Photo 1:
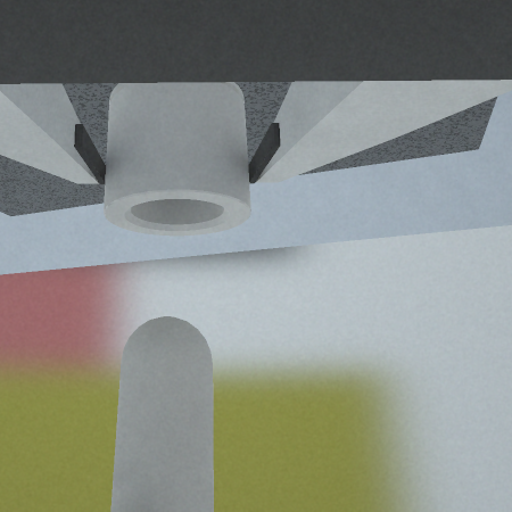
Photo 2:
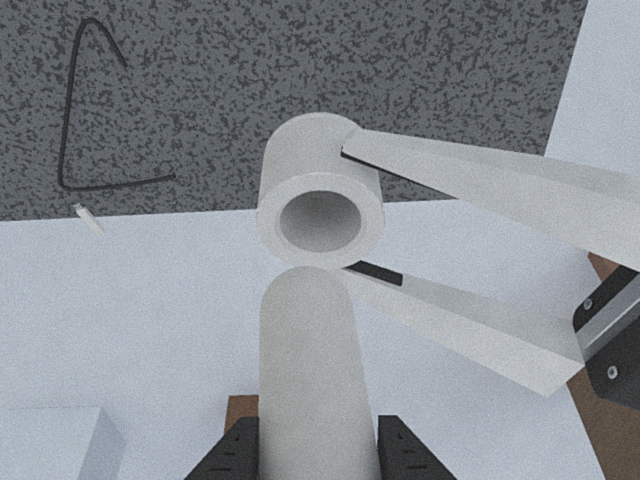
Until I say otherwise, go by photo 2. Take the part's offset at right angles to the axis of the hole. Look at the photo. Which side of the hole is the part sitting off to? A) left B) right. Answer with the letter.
A

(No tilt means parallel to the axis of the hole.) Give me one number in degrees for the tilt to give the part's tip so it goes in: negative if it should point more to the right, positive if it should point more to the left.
-4°

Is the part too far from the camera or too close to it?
Too close to the camera, by 4 mm.
